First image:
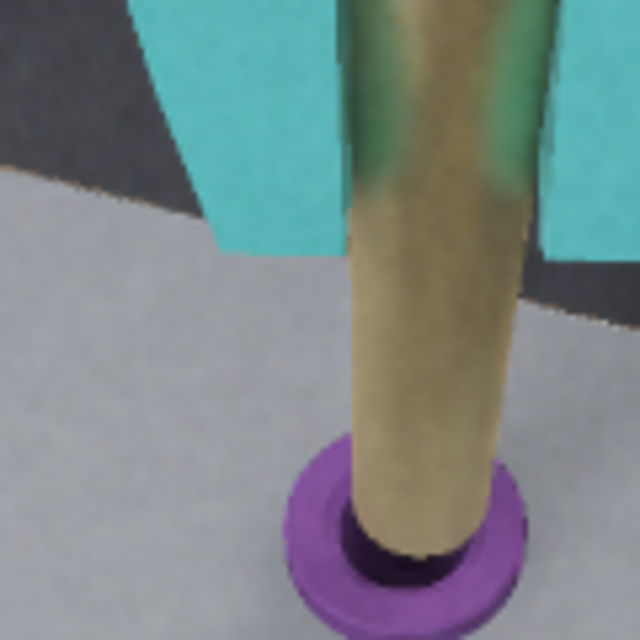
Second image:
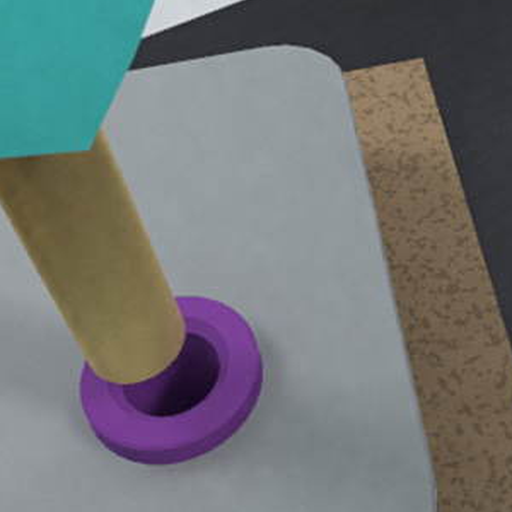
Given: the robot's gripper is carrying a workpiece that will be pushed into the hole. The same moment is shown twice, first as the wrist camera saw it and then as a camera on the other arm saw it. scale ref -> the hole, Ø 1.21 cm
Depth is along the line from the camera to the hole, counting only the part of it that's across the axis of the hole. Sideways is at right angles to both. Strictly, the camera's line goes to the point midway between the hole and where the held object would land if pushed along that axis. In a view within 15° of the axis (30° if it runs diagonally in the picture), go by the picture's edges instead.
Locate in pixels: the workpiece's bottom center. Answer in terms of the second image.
(135, 338)

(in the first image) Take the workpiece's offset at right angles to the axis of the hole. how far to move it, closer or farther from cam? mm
farther, 2 mm

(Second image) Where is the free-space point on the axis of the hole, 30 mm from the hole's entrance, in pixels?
(104, 202)

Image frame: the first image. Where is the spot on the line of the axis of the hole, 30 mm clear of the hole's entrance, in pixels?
(402, 329)

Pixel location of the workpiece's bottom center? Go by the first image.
(420, 494)

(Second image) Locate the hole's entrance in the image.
(168, 366)

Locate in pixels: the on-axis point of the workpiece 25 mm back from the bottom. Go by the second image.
(68, 201)

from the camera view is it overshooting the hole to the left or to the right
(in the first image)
to the right

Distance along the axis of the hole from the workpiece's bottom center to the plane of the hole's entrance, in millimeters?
9 mm

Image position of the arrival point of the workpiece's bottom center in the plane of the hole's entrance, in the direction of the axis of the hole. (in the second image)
(154, 383)

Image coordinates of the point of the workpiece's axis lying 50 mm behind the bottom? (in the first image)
(447, 103)

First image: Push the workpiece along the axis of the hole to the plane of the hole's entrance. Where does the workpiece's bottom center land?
(420, 545)

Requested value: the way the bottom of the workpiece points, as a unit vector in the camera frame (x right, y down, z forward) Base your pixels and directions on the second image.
[0.10, 0.69, 0.71]

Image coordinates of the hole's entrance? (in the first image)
(405, 522)

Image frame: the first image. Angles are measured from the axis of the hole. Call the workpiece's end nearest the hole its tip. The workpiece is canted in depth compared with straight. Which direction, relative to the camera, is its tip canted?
Away from the camera

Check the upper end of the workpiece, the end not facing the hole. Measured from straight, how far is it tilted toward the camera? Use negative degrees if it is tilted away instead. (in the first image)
2°
